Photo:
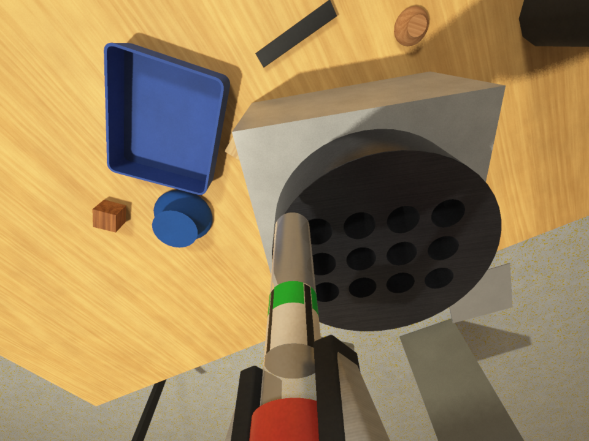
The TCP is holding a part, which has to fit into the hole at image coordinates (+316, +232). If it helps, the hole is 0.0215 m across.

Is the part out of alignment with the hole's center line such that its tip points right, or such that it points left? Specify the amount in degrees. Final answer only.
0°
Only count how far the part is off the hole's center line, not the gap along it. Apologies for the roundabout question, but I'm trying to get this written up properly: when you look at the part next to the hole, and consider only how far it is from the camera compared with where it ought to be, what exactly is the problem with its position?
It's too close to the camera
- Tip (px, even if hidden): (292, 226)
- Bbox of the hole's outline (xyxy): [300, 218, 332, 244]
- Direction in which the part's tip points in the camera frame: [-0.01, -0.52, 0.85]
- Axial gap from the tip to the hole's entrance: 28.4 mm
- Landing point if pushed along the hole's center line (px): (292, 202)
